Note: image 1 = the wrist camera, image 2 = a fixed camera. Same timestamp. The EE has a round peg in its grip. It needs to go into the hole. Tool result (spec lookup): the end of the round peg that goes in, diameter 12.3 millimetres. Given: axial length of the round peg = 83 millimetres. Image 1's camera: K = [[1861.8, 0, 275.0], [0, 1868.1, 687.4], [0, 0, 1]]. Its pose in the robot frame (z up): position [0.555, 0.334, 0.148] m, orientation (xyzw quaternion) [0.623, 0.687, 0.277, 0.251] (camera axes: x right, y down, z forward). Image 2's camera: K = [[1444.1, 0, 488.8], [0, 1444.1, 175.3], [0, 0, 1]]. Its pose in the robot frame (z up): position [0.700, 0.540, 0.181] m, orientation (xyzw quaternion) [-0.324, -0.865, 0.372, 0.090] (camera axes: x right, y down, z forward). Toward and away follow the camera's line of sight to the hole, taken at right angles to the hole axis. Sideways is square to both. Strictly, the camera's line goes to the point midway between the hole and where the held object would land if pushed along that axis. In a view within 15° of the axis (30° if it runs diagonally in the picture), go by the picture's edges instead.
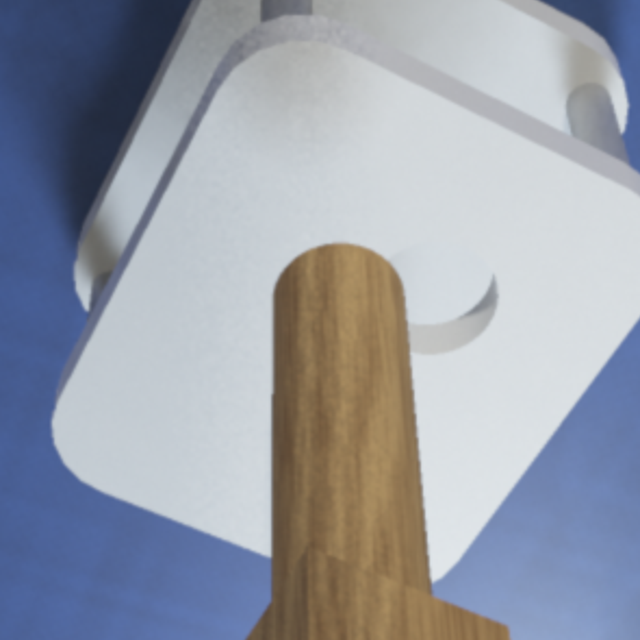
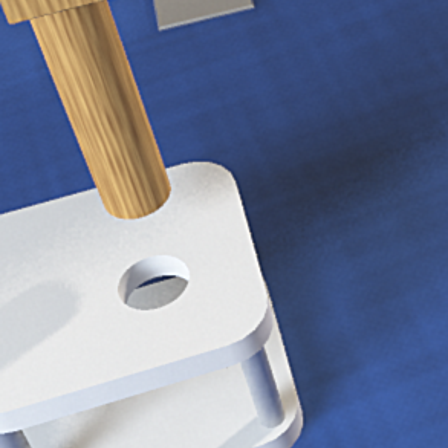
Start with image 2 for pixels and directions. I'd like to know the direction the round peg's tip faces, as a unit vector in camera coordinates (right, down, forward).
[0.09, 0.70, 0.71]
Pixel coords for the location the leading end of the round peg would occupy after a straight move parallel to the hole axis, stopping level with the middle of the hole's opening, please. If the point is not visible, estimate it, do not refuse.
(152, 235)
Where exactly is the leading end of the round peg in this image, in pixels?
(137, 194)
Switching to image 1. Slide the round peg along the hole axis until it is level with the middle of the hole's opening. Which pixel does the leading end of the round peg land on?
(335, 239)
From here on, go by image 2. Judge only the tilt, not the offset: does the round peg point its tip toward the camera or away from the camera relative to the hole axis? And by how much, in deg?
0°
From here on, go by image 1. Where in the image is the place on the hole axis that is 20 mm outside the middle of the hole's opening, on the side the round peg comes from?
(446, 419)
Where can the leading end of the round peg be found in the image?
(338, 301)
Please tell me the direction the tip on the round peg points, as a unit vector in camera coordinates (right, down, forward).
[0.00, -0.69, 0.72]
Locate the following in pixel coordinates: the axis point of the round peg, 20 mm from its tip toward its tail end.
(344, 431)
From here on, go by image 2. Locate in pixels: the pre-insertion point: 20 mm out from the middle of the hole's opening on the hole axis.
(124, 205)
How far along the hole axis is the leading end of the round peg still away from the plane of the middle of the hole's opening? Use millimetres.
11.0 mm
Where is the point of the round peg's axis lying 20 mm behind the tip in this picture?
(107, 113)
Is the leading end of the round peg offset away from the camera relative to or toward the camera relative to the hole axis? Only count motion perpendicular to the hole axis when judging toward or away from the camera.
Away
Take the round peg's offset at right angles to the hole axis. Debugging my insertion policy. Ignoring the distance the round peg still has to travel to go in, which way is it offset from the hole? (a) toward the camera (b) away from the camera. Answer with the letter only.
b
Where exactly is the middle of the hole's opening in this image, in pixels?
(153, 282)
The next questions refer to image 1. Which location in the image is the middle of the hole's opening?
(432, 299)
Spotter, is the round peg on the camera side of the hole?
Yes
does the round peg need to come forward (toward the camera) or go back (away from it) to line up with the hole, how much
back, 7.7 mm
